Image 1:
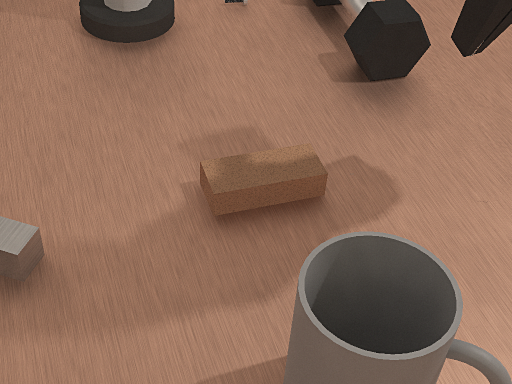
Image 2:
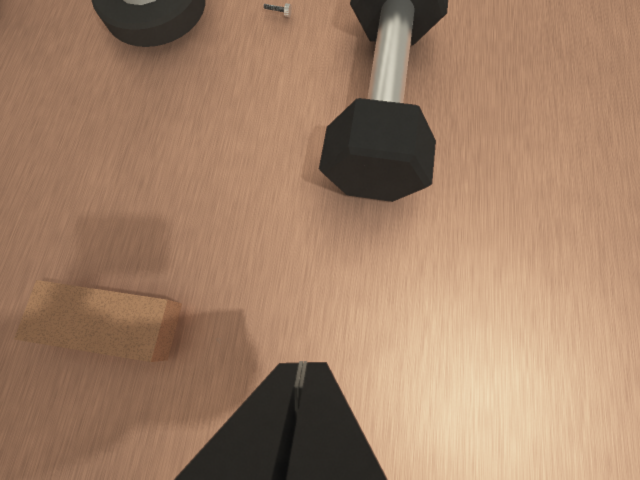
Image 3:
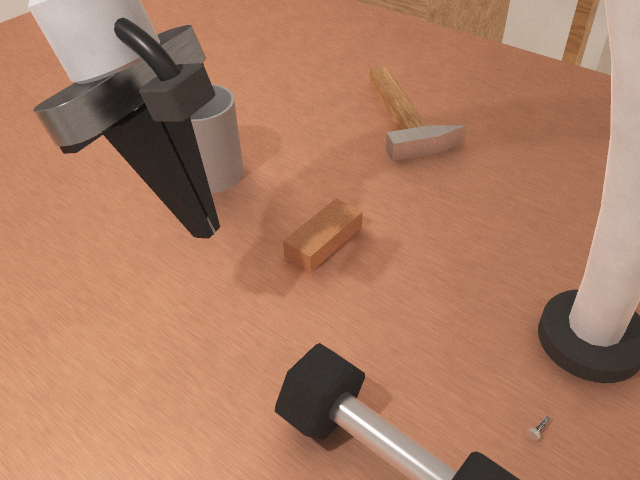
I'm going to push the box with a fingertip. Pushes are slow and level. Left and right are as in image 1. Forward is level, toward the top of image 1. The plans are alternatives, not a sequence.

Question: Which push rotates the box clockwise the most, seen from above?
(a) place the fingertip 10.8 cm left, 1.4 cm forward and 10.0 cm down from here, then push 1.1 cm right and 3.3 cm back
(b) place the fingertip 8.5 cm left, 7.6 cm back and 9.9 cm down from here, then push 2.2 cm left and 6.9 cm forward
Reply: (a)

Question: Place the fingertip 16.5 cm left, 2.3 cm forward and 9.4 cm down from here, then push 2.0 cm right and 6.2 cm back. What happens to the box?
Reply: It slides, and turns counterclockwise by about 25° (seen from above).

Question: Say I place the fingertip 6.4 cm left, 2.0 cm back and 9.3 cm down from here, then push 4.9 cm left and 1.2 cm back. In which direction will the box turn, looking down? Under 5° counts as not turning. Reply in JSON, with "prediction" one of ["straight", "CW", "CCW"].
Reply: {"prediction": "straight"}

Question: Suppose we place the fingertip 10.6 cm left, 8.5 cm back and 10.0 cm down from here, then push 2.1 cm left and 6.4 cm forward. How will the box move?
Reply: It slides, and turns counterclockwise by about 40° (seen from above).

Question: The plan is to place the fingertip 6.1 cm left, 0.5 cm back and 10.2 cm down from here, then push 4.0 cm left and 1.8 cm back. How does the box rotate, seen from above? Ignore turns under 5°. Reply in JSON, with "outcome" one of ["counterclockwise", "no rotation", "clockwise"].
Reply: {"outcome": "no rotation"}

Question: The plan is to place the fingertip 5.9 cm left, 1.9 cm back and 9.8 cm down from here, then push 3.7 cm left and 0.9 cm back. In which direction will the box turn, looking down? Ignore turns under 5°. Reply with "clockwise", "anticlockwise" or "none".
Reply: none

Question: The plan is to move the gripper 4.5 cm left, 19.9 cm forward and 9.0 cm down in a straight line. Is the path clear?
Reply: No.
